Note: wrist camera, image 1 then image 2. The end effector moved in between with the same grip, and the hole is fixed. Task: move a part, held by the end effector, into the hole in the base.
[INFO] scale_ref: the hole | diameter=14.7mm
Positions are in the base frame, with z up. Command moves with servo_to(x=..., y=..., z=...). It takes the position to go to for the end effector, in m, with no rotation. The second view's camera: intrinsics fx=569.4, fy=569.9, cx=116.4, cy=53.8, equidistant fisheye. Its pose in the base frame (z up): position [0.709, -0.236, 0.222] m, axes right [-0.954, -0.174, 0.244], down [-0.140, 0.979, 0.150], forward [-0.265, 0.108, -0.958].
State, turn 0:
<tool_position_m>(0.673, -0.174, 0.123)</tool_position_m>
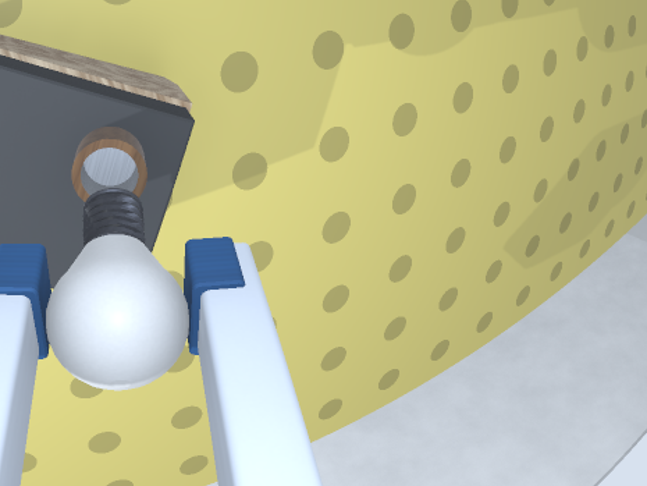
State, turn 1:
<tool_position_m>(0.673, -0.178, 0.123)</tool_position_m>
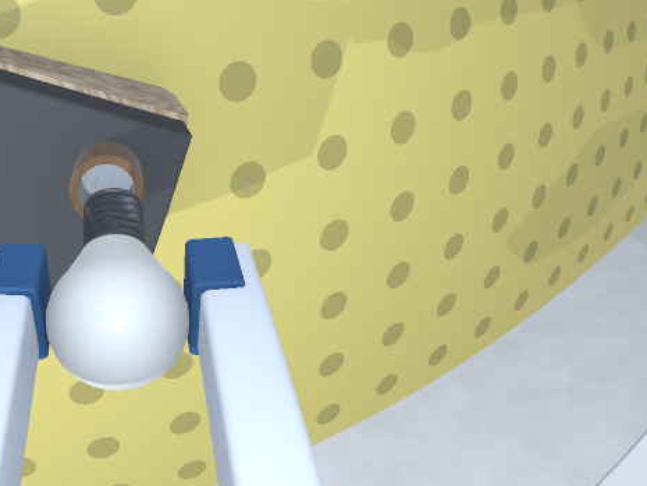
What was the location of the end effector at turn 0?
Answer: (0.673, -0.174, 0.123)

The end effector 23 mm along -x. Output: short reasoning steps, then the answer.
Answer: Now at (0.673, -0.178, 0.123)
Move by (-0.023, 0.000, 0.000)
x: 0.673 - 0.023 = 0.650
y: -0.178 + 0.000 = -0.178
z: 0.123 + 0.000 = 0.123
So: servo_to(x=0.650, y=-0.178, z=0.123)
